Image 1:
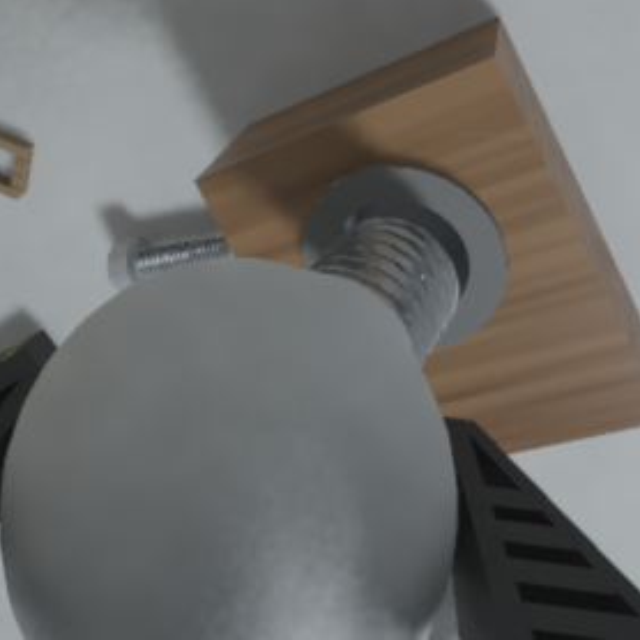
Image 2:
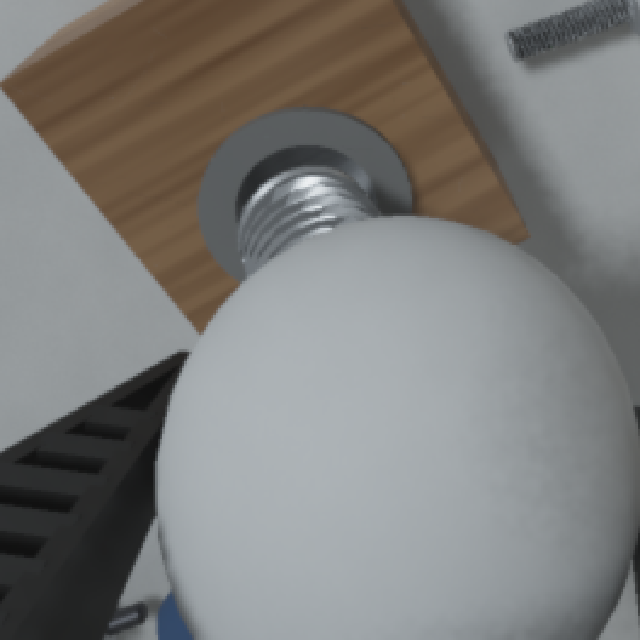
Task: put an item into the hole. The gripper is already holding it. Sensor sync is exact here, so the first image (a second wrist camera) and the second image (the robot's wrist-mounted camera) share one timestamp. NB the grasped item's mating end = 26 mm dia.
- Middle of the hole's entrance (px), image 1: (400, 262)
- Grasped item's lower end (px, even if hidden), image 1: (396, 275)
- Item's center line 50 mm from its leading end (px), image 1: (267, 437)
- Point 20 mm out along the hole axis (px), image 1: (384, 317)
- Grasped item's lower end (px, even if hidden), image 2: (306, 225)
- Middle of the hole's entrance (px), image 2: (306, 209)
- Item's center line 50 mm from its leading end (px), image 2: (381, 402)
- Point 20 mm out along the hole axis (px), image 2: (304, 265)
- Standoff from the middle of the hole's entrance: 0.0058 m
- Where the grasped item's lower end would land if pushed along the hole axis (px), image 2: (306, 210)
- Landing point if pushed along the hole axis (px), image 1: (400, 261)
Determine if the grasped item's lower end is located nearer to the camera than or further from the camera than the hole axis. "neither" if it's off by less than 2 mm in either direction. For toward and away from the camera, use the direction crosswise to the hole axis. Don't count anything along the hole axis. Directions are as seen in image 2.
neither
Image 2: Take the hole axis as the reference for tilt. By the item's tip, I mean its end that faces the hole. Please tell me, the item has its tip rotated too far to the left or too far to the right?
Too far to the left.
